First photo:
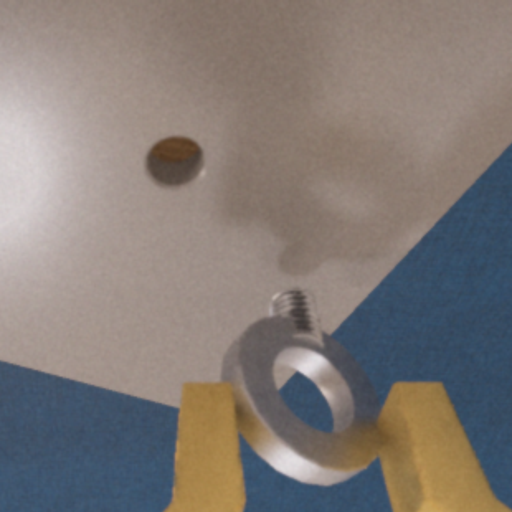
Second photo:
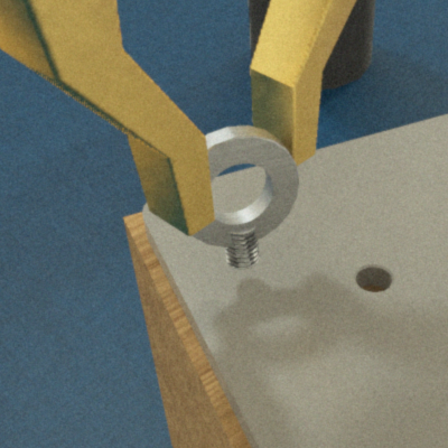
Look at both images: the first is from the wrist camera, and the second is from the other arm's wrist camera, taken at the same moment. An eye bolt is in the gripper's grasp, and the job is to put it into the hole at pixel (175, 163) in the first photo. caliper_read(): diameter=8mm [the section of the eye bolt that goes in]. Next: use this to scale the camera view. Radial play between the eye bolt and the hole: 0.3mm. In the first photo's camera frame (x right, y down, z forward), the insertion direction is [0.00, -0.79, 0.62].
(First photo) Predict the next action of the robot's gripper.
Swing the eye bolt's rear end 3° to the right and 3° nearer to the camera, pivoting on its tip. Move the eye bolt 14.9 mm to the left and 27.0 mm nearer to the camera. Then push it straight in.
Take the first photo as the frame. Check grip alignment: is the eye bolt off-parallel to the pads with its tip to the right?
yes
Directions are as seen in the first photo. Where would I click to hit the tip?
(292, 302)
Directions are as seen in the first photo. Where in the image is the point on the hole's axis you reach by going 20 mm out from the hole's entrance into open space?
(182, 253)
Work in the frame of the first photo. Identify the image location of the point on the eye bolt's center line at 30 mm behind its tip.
(311, 456)
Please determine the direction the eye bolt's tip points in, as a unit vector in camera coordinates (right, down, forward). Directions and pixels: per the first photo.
[0.04, -0.82, 0.57]
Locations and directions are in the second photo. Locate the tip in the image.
(242, 259)
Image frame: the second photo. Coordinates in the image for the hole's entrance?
(374, 278)
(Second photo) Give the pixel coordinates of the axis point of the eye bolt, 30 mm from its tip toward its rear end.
(232, 145)
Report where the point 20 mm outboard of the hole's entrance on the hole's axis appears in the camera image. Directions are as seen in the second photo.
(380, 211)
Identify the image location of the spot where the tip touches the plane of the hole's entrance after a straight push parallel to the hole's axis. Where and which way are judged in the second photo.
(244, 278)
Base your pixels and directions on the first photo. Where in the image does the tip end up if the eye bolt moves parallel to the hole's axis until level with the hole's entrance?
(288, 277)
